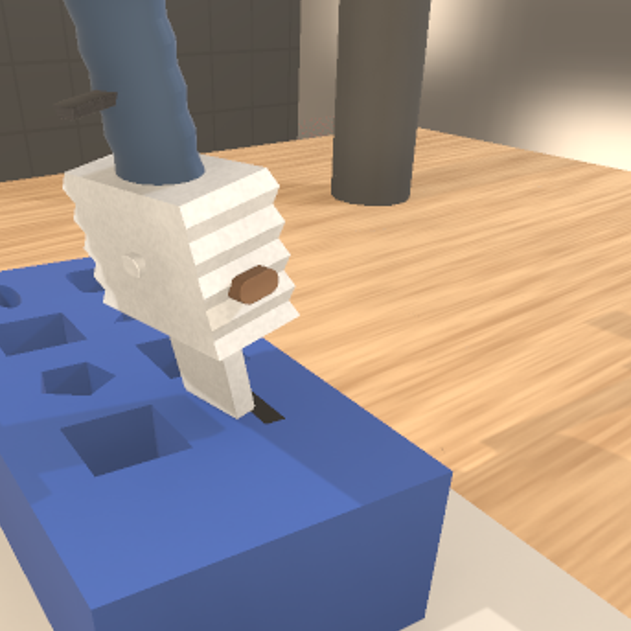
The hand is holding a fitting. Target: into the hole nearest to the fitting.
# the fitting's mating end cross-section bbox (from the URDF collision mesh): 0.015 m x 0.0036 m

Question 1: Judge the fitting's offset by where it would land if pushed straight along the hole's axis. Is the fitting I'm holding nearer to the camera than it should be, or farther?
It's nearer than it should be.
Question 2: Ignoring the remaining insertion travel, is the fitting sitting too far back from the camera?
No.
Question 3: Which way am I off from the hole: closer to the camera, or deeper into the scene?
Closer to the camera.
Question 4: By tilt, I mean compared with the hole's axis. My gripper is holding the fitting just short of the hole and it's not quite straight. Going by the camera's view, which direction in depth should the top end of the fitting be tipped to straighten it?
Away from the camera
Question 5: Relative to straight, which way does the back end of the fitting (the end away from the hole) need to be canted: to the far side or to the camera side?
Far side
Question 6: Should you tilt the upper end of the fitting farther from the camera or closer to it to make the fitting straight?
farther
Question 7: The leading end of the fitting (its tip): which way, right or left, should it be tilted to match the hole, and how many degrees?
Left, 11°
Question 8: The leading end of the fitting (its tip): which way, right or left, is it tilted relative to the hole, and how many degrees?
Right, 11°
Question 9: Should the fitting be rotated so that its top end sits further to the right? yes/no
yes
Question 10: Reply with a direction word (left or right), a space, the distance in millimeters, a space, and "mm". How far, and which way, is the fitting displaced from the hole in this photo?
left 5.6 mm
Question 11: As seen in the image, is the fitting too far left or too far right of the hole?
Too far left
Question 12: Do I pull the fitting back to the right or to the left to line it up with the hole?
right
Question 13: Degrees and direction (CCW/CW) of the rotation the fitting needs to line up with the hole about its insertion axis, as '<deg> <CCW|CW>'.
8 CW
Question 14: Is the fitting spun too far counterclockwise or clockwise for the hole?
Counterclockwise
